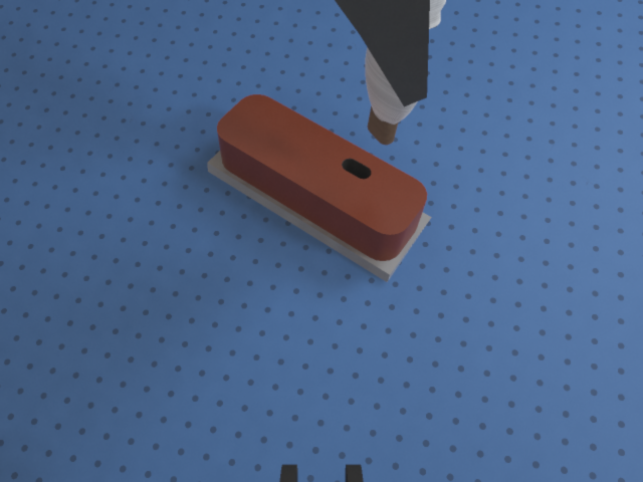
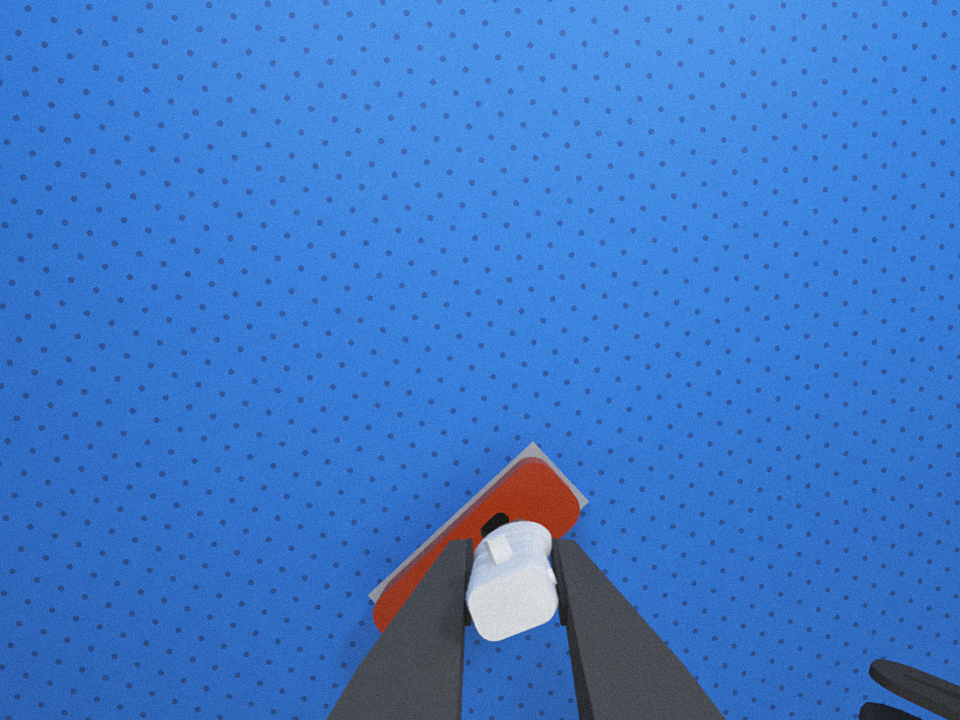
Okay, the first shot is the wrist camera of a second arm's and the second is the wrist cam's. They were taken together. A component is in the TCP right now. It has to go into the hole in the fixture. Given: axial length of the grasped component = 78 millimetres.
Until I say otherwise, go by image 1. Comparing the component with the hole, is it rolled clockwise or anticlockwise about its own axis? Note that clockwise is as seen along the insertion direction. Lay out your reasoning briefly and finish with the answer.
Across its tip, its midline runs from [371, 123] to [389, 144]
Matched to the hole, that would run from [367, 126] to [393, 141]
So it's rolled about 21° clockwise
Final answer: clockwise
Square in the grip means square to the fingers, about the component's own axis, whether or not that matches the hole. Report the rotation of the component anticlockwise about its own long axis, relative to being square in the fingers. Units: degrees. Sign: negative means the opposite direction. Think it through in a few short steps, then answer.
Across its tip, its midline runs from [371, 123] to [389, 144]
Square in the fingers, that would run from [376, 122] to [384, 145]
So it's rolled about 21° anticlockwise
Final answer: 21
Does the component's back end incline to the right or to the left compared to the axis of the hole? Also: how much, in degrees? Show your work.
Tip at [380, 133]
10 mm back along its center line: [384, 113]
If it were straight, that would be at [384, 113]
The difference has a component of 0.5 px to the right
At about 2.97 px/mm, that's 0.5 / 2.97 = 0.2 mm
Its back end leans asin(0.2 / 10) = 1° that way, so its tip points to the left
Final answer: 1° right
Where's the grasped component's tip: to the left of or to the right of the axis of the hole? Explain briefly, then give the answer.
Tip at [380, 133], hole at [356, 168]
Gap along the axis ≈ 26.3 mm
Pushed straight in, it lands at [371, 178]
Its miss has a component of 16.7 px to the right
Scale that way ≈ 2.55 px/mm
Offset = 16.7 / 2.55 = 6.5 mm
Final answer: right
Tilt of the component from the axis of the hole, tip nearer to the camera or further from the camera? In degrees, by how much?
2° nearer
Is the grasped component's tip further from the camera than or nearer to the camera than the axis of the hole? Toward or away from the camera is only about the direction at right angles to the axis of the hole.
nearer
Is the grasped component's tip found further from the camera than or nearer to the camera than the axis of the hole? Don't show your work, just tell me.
nearer
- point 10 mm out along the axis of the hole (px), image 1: [358, 152]
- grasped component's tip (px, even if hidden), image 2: [511, 530]
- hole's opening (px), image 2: [494, 526]
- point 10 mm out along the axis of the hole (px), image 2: [494, 532]
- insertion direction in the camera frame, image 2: [0.03, 0.03, 1.00]
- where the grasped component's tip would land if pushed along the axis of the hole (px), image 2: [510, 514]
